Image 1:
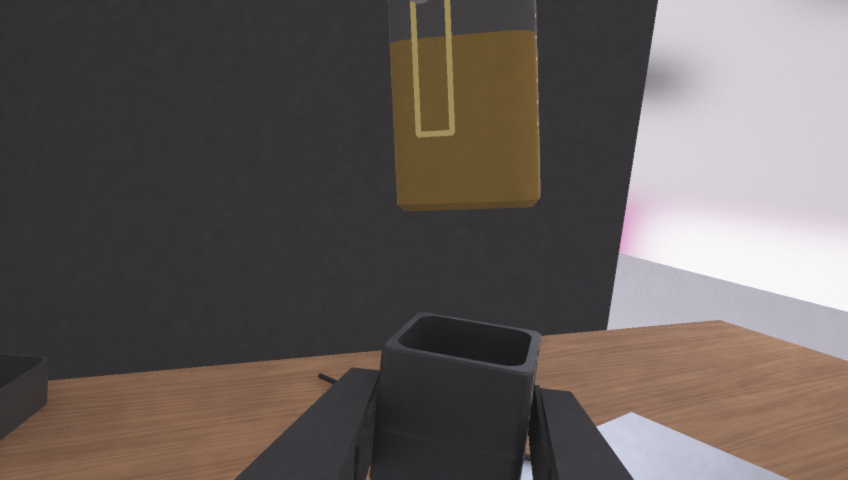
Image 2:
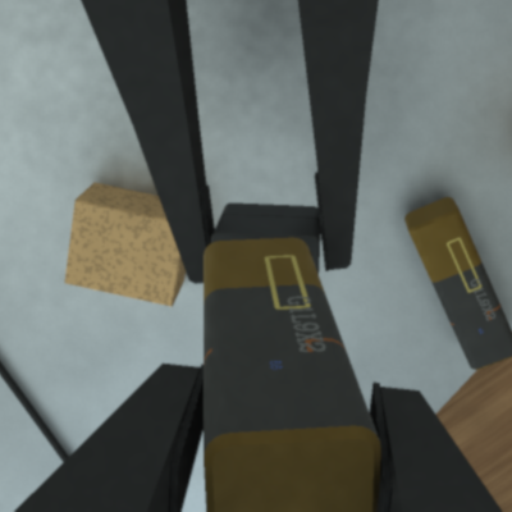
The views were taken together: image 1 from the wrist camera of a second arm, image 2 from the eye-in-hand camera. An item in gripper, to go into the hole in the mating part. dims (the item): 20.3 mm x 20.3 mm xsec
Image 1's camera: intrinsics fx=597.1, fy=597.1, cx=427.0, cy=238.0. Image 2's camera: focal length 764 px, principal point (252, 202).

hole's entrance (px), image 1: (467, 338)
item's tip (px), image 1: (473, 205)
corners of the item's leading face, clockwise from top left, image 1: (401, 211), (426, 204), (534, 200), (531, 207)
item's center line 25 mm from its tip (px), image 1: (467, 39)
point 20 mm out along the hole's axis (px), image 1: (481, 226)
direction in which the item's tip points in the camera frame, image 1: [0.04, 0.99, 0.10]
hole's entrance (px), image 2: (264, 285)
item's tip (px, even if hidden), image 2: (257, 286)
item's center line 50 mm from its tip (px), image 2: (281, 436)
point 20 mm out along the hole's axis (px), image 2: (256, 323)
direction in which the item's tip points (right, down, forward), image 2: [-0.06, -0.30, 0.95]
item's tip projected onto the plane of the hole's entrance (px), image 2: (266, 244)
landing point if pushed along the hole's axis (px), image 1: (455, 355)

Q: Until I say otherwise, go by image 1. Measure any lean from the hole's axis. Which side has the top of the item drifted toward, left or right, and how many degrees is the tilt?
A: Left, 9°

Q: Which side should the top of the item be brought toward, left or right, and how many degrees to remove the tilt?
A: Right, 9°

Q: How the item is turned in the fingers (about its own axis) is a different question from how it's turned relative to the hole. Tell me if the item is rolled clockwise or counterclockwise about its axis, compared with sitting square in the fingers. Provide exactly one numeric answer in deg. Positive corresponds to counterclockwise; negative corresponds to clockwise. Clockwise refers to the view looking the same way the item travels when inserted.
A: 5

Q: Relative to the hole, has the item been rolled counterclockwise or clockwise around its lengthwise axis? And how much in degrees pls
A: counterclockwise, 2 deg

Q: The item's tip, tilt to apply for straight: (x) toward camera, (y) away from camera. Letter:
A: y

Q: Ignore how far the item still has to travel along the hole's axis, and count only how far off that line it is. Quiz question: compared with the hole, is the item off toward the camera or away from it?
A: Toward it

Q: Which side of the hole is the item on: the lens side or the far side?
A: the lens side

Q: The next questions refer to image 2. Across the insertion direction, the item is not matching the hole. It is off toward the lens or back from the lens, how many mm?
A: Toward the lens, 10 mm.
